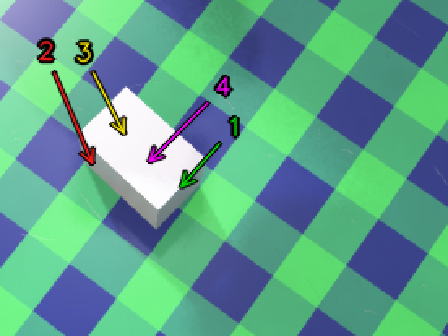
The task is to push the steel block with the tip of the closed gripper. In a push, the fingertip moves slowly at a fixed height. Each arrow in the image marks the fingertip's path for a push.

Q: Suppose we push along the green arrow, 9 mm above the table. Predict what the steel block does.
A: It slides, and turns clockwise by about 25° (seen from above).
